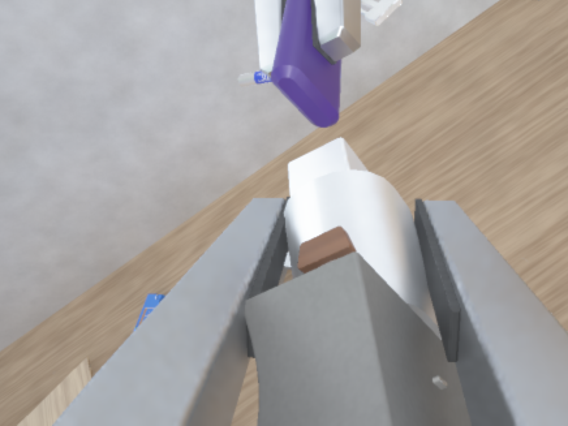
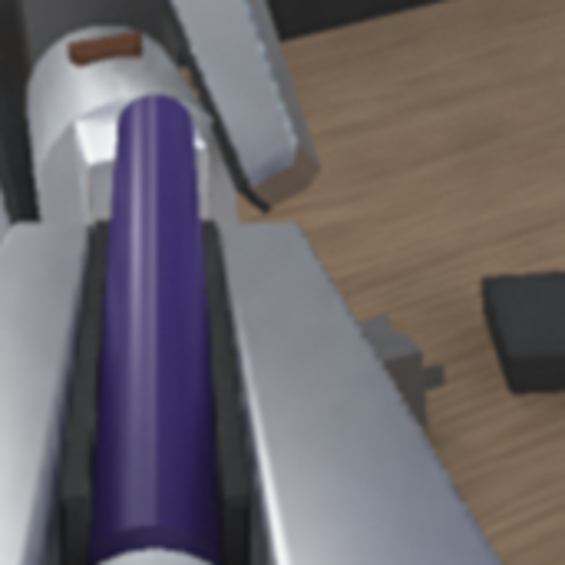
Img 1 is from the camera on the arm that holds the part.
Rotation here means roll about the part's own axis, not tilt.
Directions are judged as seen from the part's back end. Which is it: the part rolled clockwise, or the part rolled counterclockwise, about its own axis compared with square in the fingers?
Counterclockwise
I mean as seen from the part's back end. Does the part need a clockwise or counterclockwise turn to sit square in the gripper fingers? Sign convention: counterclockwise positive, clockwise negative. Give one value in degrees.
-28
